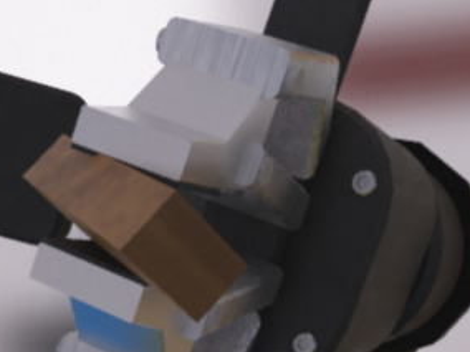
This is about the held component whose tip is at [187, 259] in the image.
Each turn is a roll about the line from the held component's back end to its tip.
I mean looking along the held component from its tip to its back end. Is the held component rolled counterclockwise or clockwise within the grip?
clockwise
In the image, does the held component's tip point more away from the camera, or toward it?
toward
